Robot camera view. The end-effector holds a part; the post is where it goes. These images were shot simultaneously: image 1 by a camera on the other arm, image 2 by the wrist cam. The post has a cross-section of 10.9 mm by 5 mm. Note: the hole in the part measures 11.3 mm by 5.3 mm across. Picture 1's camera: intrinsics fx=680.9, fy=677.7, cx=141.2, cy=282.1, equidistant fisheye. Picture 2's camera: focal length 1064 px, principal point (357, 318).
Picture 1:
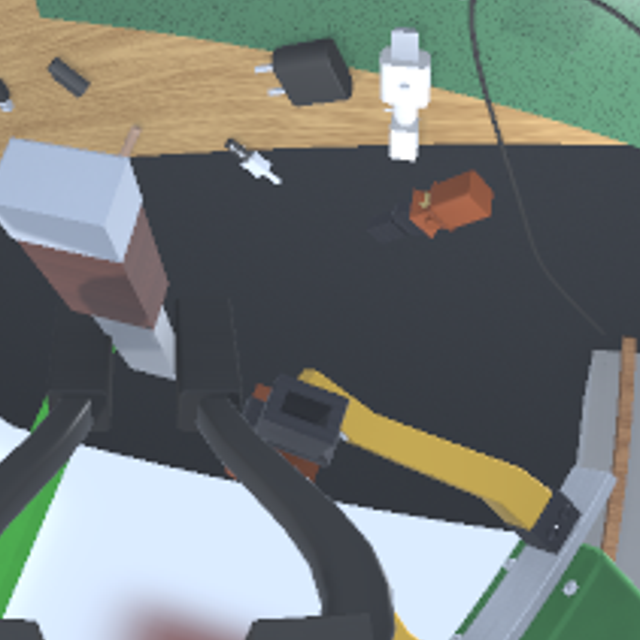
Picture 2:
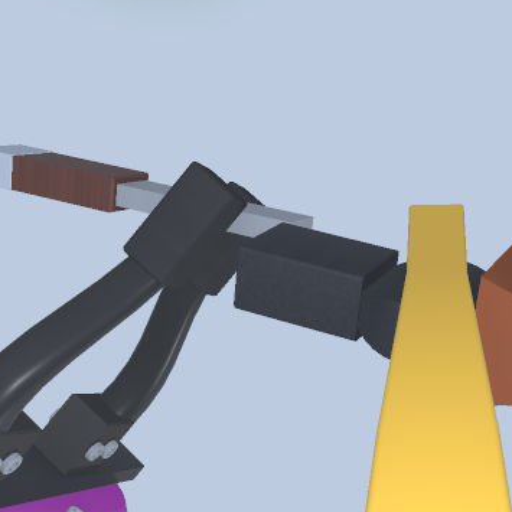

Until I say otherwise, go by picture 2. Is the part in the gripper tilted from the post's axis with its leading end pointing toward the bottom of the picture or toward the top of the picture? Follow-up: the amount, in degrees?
1 degree up
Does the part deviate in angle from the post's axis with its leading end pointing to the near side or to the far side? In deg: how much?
4 degrees to the near side
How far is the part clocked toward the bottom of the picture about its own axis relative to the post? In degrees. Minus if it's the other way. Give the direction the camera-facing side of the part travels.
6
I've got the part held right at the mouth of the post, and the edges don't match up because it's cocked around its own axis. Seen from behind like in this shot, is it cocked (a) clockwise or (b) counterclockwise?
b
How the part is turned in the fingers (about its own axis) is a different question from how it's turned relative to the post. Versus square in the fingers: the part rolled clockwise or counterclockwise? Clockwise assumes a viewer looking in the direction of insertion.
clockwise
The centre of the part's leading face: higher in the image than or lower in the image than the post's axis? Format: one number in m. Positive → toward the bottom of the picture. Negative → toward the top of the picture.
0.0083
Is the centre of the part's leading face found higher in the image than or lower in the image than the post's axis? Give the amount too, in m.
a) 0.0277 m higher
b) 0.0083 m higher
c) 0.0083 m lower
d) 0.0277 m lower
c
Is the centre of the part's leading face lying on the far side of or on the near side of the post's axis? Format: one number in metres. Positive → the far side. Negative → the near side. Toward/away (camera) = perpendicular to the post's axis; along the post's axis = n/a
-0.0340
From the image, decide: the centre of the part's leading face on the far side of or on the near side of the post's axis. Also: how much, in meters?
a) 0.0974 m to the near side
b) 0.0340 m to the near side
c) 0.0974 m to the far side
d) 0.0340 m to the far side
b
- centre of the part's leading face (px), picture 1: (306, 409)
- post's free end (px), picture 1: (157, 363)
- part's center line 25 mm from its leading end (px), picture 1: (292, 426)
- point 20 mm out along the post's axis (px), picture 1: (167, 382)
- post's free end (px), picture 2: (300, 230)
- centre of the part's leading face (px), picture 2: (258, 263)
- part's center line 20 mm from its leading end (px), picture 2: (358, 289)
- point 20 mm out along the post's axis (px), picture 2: (384, 249)
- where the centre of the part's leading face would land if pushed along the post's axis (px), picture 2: (214, 253)
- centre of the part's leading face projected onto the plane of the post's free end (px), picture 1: (310, 401)
